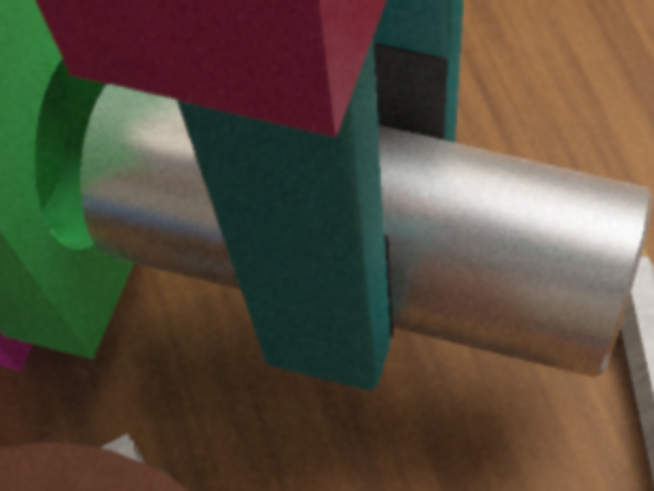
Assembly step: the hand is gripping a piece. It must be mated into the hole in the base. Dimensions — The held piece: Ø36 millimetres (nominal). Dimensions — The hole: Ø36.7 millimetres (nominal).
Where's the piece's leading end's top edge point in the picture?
(139, 70)

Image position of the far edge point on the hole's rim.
(130, 159)

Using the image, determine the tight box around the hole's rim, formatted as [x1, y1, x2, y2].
[38, 48, 132, 243]

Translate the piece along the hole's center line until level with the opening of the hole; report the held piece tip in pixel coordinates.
(94, 159)

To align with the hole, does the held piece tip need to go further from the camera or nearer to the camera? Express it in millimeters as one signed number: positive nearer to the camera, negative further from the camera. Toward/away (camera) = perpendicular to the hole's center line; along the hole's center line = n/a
2

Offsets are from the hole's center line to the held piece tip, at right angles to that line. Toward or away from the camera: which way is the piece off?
Away from the camera

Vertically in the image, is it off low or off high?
Low

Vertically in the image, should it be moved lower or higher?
Higher

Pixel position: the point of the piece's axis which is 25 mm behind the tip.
(245, 195)

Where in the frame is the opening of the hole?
(89, 149)

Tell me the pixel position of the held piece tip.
(126, 166)
